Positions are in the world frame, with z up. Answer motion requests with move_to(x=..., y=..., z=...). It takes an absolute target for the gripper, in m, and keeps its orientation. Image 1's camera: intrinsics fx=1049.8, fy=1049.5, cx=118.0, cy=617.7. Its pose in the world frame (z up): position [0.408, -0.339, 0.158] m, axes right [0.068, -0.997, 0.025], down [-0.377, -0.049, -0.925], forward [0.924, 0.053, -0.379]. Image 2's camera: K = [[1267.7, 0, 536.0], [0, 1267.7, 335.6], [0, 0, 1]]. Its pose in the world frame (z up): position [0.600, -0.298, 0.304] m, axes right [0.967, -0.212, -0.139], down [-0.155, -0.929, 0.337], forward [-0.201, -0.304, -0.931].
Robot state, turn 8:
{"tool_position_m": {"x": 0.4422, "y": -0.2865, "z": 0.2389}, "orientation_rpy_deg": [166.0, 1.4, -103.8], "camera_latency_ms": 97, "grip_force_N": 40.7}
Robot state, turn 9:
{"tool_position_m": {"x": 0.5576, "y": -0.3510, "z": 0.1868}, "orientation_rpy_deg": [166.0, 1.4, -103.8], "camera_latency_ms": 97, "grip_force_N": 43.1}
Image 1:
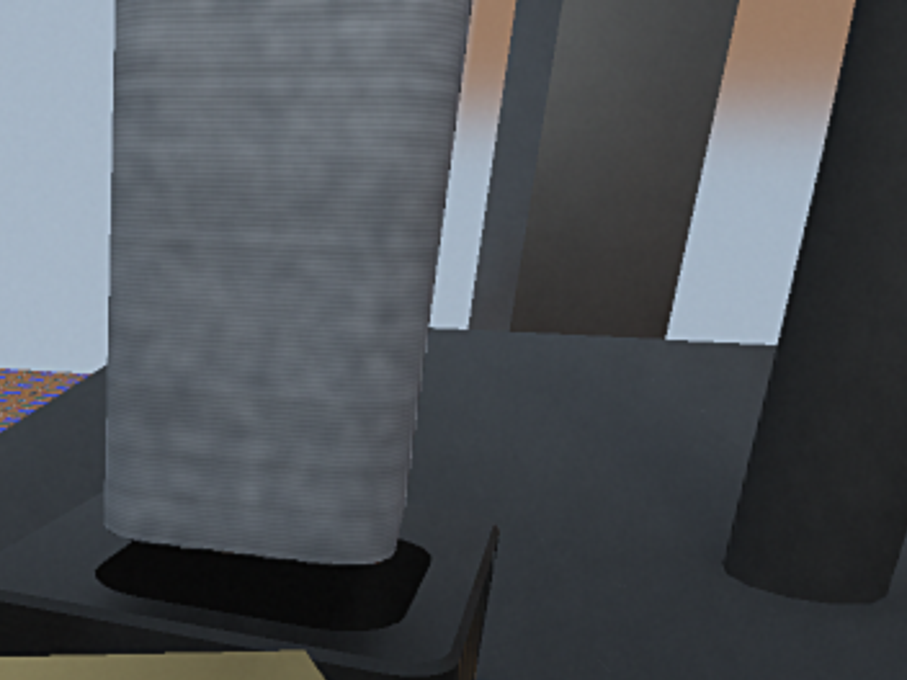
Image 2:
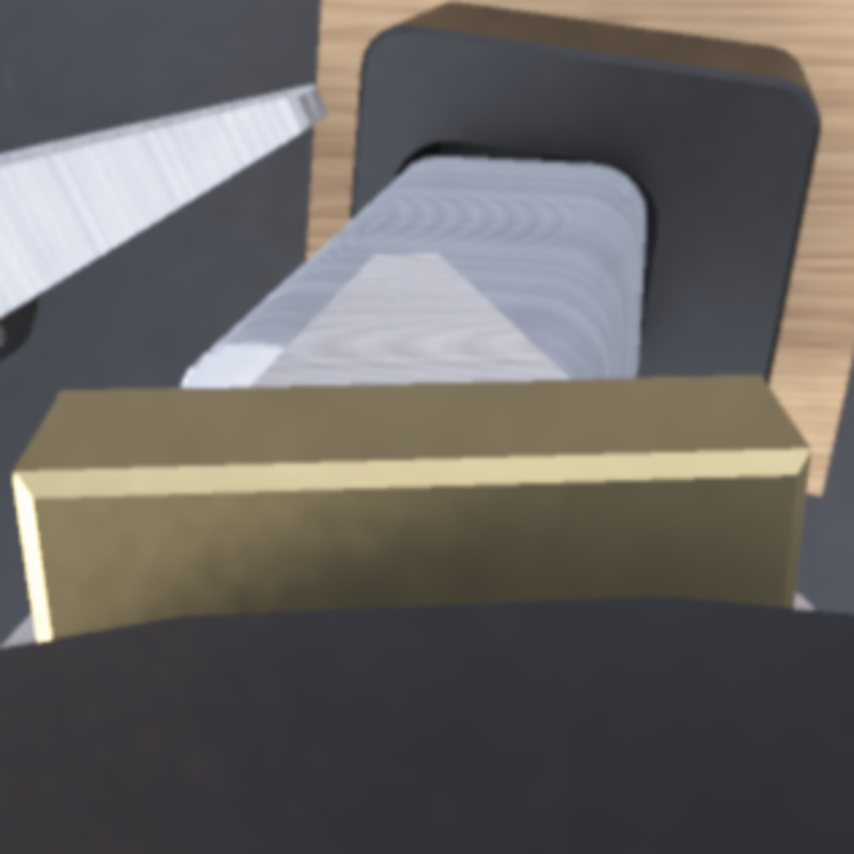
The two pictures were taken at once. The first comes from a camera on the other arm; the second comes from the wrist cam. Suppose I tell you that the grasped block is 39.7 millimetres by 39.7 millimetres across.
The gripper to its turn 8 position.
move_to(x=0.4422, y=-0.2865, z=0.2389)
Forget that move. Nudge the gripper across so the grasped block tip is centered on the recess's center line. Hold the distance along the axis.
move_to(x=0.5558, y=-0.3525, z=0.1868)
